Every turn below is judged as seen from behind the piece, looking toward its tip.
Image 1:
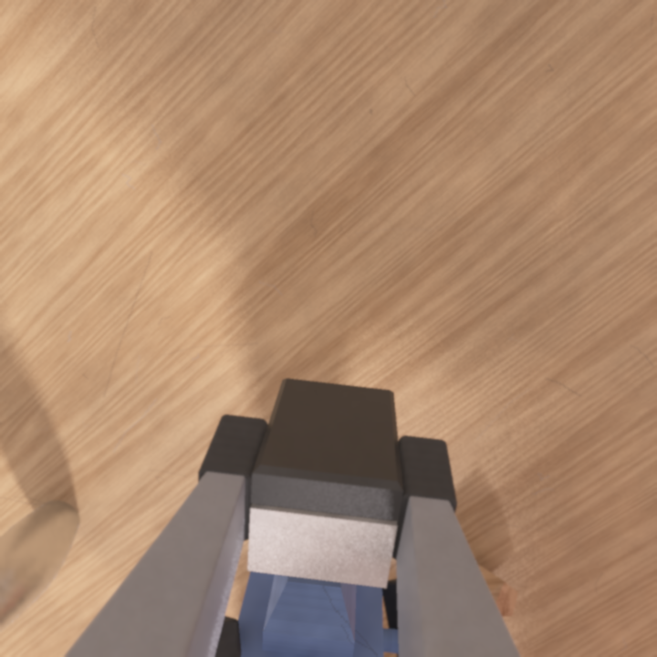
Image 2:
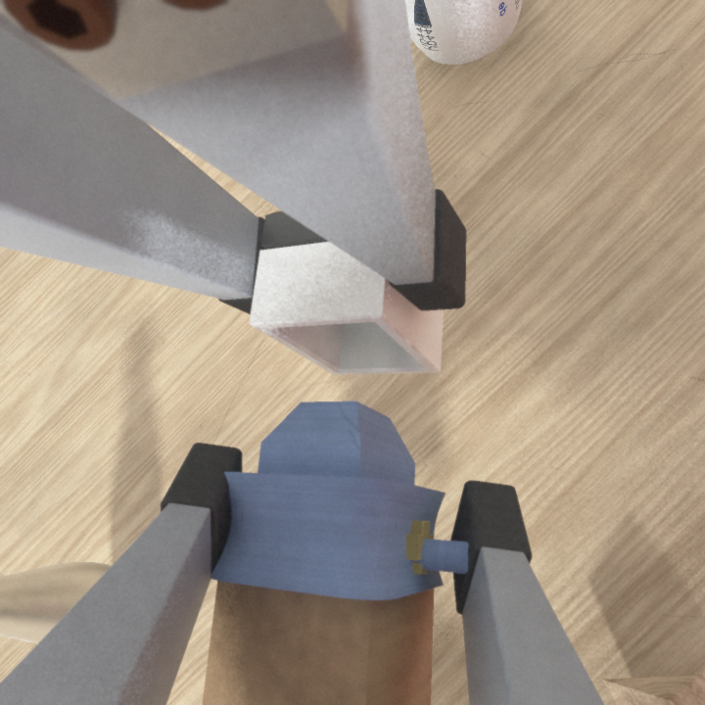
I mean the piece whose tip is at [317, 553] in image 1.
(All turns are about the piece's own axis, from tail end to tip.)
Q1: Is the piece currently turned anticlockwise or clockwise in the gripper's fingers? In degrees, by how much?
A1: Anticlockwise, 25 degrees

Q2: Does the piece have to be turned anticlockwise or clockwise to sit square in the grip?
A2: Clockwise
